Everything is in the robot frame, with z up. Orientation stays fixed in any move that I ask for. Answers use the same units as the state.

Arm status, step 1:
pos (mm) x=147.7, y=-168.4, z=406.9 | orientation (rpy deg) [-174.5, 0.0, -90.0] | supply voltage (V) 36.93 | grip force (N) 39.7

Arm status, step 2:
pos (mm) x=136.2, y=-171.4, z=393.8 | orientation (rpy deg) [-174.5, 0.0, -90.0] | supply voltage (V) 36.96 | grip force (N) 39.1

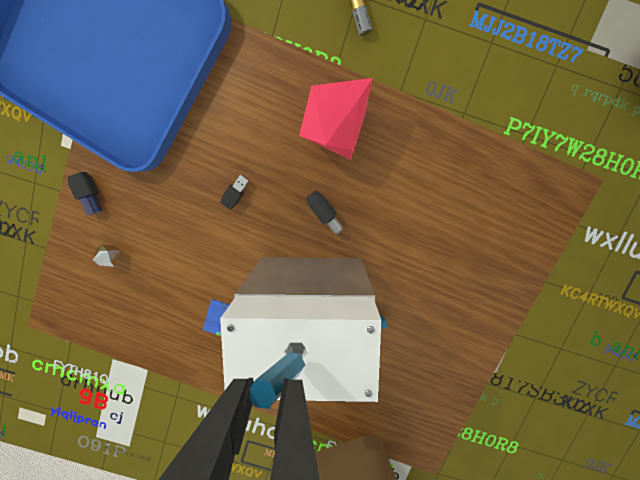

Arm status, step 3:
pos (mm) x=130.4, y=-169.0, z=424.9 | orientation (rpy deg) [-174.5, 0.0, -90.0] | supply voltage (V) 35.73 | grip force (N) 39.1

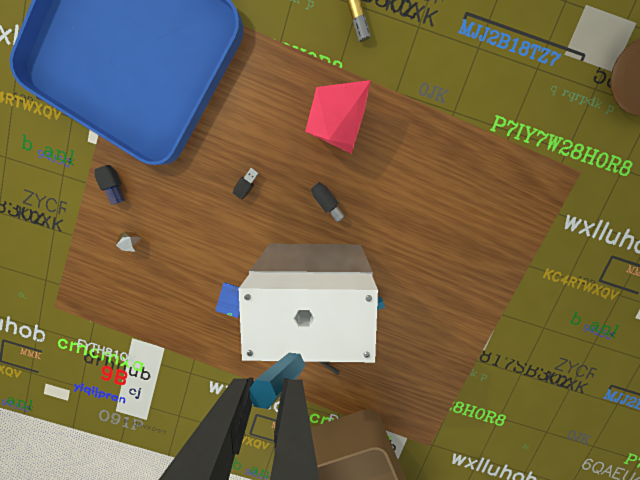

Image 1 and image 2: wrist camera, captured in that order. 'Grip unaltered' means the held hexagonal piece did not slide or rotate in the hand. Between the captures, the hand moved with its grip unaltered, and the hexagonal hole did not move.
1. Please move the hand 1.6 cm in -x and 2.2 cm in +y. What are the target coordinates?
x=114.4, y=-147.0, z=424.9
